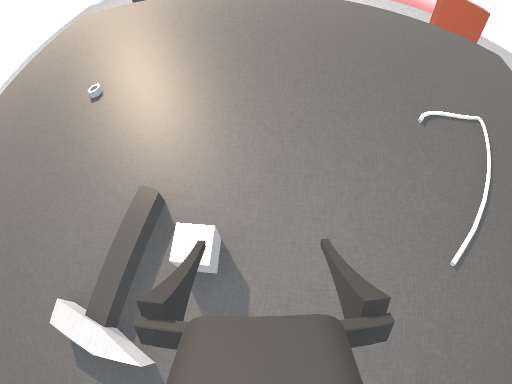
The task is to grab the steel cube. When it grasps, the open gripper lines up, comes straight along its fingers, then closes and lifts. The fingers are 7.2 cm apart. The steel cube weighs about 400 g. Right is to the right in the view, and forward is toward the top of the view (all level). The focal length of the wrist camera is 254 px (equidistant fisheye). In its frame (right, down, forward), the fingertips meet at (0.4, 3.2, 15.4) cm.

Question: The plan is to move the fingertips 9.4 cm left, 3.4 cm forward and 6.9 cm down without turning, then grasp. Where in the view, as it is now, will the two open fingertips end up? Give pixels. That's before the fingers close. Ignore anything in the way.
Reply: (133, 228) and (200, 229)

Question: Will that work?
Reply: No

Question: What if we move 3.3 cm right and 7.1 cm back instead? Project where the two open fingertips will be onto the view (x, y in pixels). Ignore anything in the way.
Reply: (258, 361) and (380, 349)

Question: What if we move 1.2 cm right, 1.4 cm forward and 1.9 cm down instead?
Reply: (229, 233) and (330, 231)

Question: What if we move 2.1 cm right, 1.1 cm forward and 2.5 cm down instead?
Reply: (241, 240) and (339, 237)

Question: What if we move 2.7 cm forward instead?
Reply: (208, 205) and (316, 203)

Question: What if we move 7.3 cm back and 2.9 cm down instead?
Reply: (210, 355) and (317, 354)

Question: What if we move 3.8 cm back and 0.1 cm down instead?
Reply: (202, 303) and (324, 302)
